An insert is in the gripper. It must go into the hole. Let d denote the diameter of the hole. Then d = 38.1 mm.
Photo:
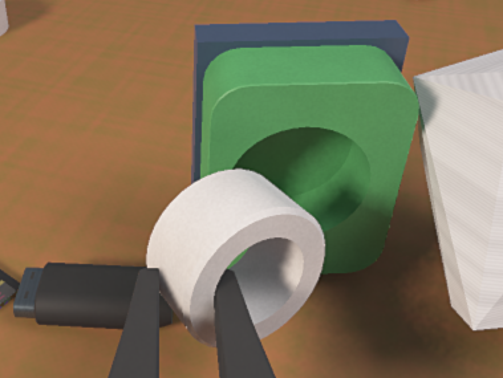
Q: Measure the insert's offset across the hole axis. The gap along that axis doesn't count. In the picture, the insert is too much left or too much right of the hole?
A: Too much left
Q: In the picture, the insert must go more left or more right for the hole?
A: More right
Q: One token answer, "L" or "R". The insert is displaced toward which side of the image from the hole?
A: L
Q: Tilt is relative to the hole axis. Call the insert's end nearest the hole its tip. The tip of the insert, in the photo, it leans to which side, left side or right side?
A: left
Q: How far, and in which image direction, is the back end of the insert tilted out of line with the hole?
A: 26° to the right
